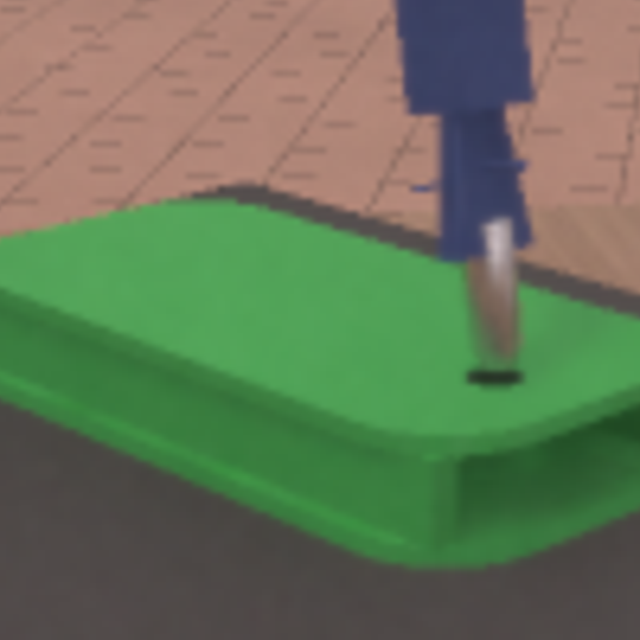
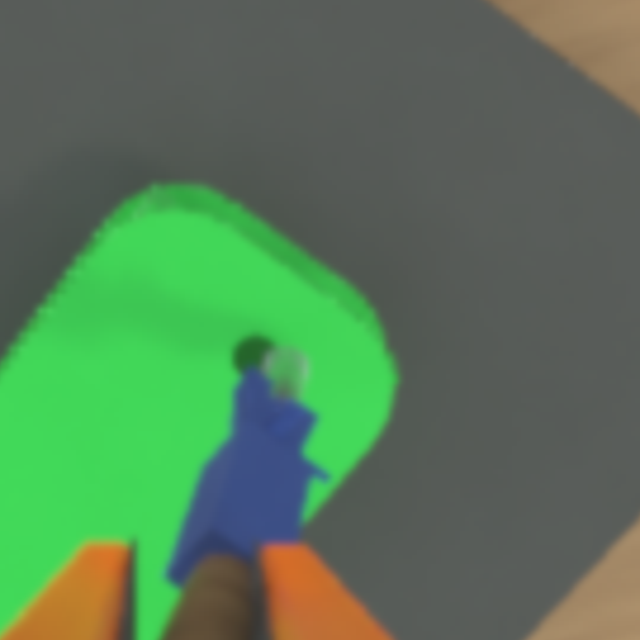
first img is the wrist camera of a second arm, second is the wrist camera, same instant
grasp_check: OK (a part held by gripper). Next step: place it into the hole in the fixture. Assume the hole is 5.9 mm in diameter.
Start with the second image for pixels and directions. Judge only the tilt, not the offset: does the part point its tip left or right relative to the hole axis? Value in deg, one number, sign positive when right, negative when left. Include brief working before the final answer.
Tip at (289, 357)
50 mm back along its center line: (214, 615)
If it were straight, that would be at (300, 553)
The difference has a component of 87.7 px left
At about 11.26 px/mm, that's 87.7 / 11.26 = 7.8 mm
Its back end leans asin(7.8 / 50) = 9° that way, so its tip points right
Answer: 9

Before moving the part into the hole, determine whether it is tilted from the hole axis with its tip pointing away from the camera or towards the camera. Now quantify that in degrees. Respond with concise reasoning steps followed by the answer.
Tip at (289, 357)
50 mm back along its center line: (214, 615)
If it were straight, that would be at (300, 553)
The difference has a component of 67.3 px away from the camera
At about 10.12 px/mm, that's 67.3 / 10.12 = 6.7 mm
Its back end leans asin(6.7 / 50) = 8° that way, so its tip points towards the camera
Answer: towards, 8°
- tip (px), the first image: (499, 368)
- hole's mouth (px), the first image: (494, 376)
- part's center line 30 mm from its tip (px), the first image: (464, 49)
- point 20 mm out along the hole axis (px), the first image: (496, 174)
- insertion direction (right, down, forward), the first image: [0.00, 0.95, 0.31]
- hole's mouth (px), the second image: (256, 358)
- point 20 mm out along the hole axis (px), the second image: (255, 422)
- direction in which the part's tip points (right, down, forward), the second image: [0.24, -0.40, 0.89]
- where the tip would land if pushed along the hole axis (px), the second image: (289, 350)
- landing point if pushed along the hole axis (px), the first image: (499, 391)
